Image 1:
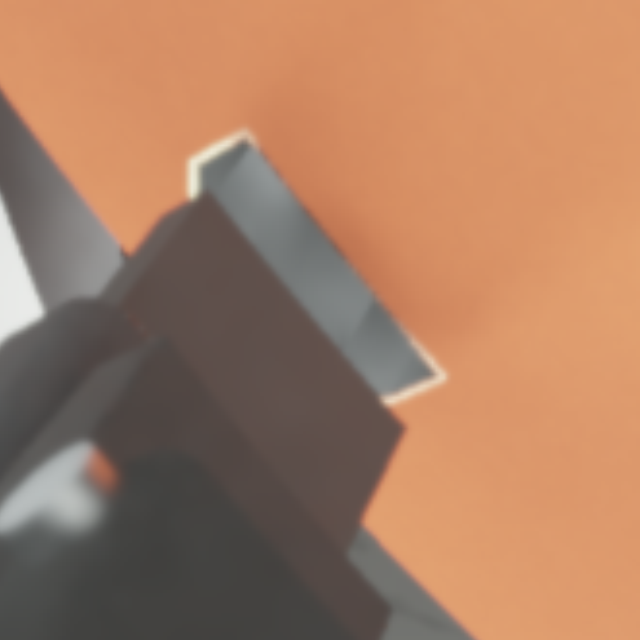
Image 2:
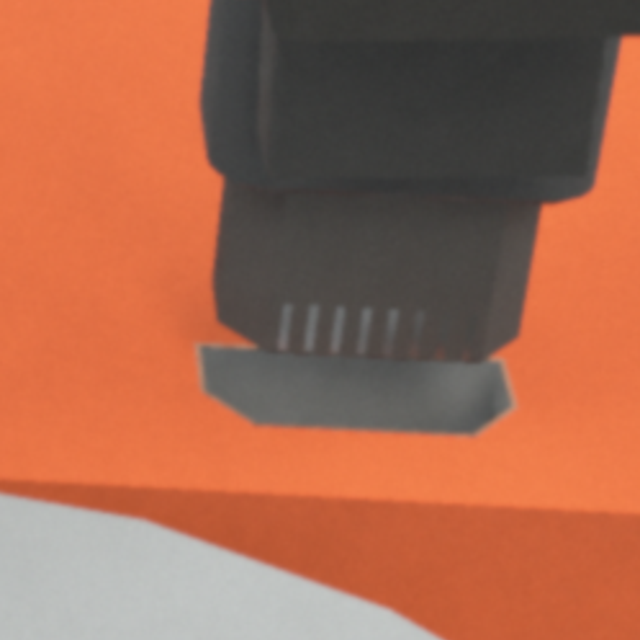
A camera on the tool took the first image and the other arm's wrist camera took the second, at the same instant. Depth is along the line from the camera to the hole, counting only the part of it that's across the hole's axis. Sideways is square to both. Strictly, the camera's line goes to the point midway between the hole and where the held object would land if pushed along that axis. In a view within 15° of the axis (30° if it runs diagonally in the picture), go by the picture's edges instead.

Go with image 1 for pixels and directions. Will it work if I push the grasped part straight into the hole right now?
Yes. It's lined up and straight, so guide it straight in.
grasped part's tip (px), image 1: [269, 329]
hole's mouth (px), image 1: [301, 281]
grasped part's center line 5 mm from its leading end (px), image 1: [238, 379]
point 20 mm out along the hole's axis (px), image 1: [171, 489]
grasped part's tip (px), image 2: [365, 325]
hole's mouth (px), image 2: [356, 390]
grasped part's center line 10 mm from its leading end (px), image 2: [384, 194]
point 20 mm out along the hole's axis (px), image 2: [394, 129]
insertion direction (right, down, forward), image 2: [-0.01, 0.88, 0.48]
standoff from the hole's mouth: 5 mm
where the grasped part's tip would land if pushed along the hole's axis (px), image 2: [356, 391]
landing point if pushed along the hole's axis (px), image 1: [301, 280]

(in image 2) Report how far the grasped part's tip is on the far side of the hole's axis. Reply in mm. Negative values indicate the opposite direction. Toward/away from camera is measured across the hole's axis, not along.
0
